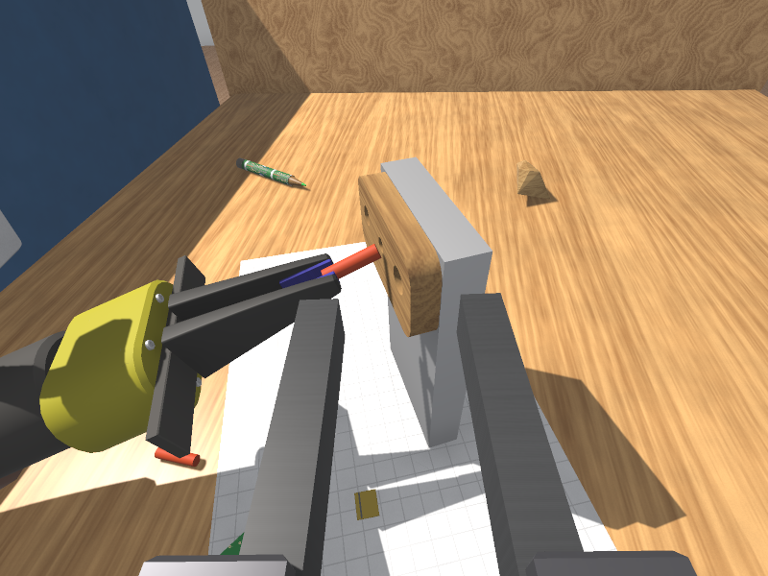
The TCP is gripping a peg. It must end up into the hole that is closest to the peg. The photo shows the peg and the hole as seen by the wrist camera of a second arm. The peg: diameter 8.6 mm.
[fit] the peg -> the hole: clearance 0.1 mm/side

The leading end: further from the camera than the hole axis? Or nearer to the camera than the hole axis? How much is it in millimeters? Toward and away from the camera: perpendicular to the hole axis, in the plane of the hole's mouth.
Can't tell exactly from this view: probably between 13 mm nearer and 1 mm nearer. I'd look again from closer, or from another side.
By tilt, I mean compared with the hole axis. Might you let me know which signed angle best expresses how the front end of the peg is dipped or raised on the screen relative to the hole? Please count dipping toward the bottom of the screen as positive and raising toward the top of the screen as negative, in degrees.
-14.1°
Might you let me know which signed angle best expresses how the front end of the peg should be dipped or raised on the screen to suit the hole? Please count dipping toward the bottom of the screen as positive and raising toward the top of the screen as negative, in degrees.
+14.1°
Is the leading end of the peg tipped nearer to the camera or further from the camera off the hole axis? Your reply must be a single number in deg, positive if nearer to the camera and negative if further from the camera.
13.6
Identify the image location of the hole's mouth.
x=380, y=244
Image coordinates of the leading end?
x=377, y=250
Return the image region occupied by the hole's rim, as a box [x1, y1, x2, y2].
[378, 236, 383, 252]
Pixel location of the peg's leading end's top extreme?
x=374, y=243
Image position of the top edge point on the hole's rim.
x=379, y=236
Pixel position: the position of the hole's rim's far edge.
x=379, y=245
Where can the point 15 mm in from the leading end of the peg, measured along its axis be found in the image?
x=353, y=263
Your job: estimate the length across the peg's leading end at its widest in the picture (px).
16
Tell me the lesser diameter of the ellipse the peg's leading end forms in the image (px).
1
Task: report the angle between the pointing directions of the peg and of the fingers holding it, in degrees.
5.0
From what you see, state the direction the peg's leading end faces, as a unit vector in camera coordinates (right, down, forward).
[0.90, -0.44, -0.08]
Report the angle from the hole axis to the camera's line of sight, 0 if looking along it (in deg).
78.9
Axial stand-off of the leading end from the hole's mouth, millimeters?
3 mm
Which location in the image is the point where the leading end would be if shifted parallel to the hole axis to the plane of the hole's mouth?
x=383, y=249
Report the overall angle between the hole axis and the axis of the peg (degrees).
19.5
